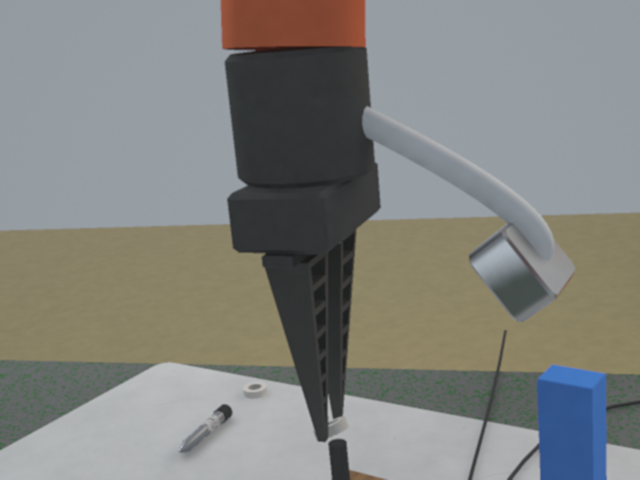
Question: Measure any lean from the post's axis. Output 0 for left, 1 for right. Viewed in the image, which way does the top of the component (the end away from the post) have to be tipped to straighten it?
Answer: 1
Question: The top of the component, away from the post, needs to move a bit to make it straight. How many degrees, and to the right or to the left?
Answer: 18° to the right
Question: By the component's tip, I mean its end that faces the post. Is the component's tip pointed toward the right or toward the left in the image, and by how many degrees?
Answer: Toward the right, 18°
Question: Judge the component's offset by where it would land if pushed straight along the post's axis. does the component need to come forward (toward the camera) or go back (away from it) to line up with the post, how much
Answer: back, 5.4 mm
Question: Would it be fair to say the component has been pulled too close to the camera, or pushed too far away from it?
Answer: pulled
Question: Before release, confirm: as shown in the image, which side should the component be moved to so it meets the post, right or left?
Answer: Right
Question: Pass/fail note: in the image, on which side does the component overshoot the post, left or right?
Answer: Left
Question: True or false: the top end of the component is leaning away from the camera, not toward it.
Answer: True
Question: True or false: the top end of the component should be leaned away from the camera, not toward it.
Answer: False
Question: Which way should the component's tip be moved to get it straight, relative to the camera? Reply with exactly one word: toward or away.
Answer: away
